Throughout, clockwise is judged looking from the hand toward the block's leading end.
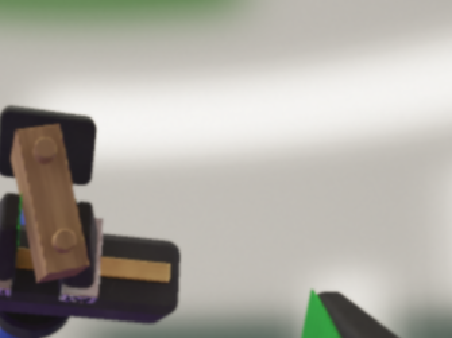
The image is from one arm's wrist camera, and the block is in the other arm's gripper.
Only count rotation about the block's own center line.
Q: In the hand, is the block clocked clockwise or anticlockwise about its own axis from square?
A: Clockwise
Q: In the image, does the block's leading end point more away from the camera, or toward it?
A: Toward
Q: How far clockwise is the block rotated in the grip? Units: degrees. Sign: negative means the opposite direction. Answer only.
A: 17.1
